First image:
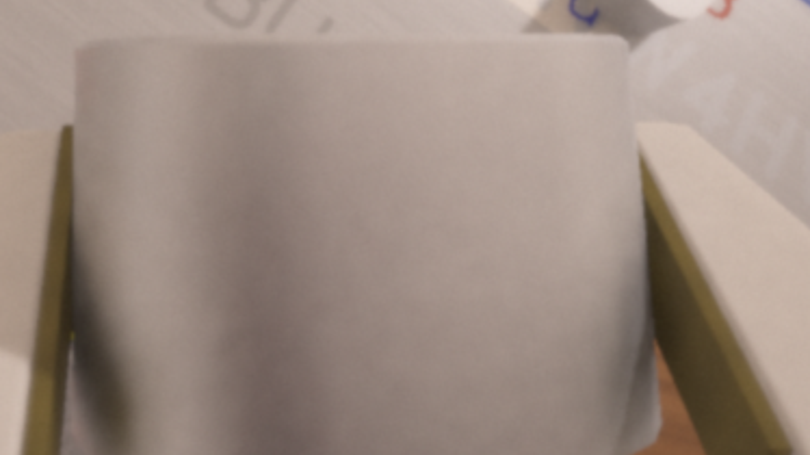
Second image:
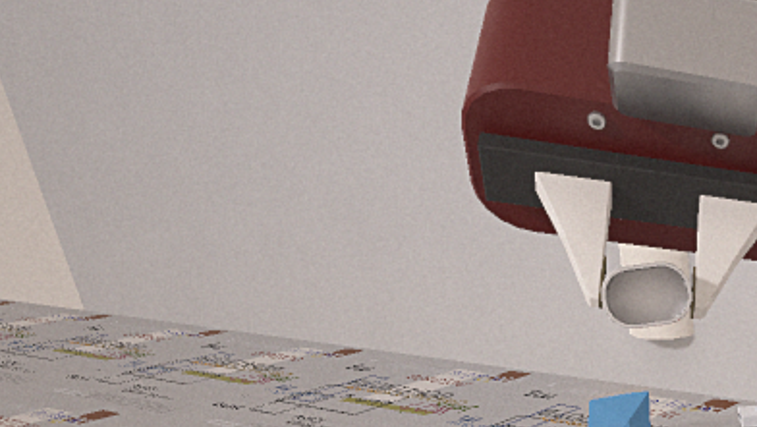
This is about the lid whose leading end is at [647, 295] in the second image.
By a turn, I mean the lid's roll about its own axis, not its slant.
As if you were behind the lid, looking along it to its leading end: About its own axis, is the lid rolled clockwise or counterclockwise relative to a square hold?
Clockwise
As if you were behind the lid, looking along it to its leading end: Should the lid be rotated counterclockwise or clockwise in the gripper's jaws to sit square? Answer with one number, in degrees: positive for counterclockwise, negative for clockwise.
15
